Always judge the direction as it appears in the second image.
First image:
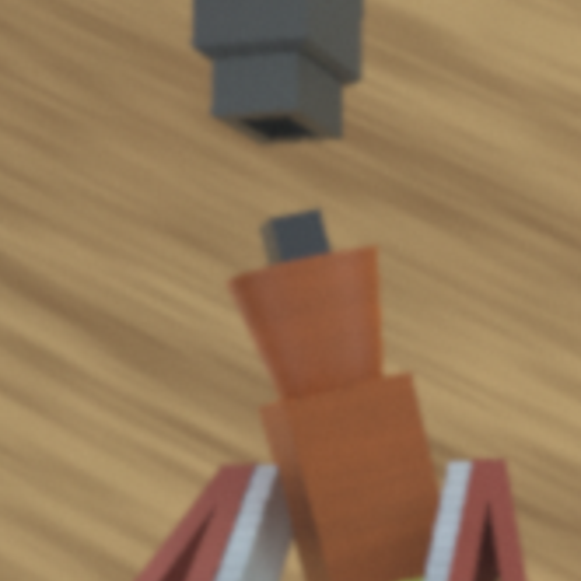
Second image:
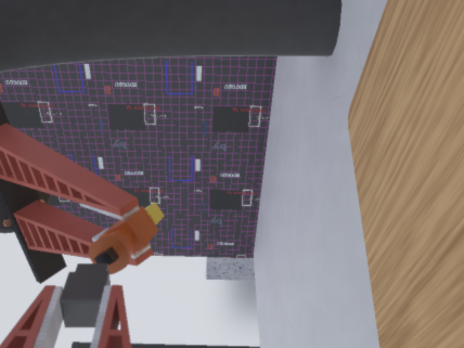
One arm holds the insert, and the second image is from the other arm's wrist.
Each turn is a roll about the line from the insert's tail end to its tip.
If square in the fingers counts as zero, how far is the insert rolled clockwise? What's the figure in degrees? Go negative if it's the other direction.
-25
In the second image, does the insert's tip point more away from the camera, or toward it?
Toward
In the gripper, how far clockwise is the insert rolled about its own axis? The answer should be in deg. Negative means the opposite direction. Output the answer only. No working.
-25
